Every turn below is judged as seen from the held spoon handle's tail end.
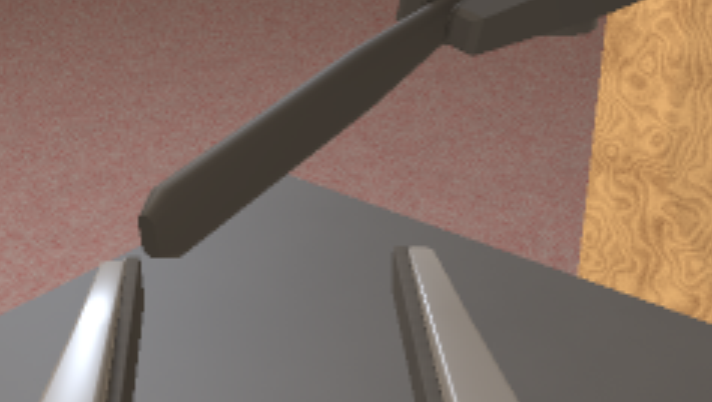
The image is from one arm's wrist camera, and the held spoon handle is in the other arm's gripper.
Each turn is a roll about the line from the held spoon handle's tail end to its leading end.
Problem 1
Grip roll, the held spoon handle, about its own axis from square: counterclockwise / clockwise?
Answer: Clockwise
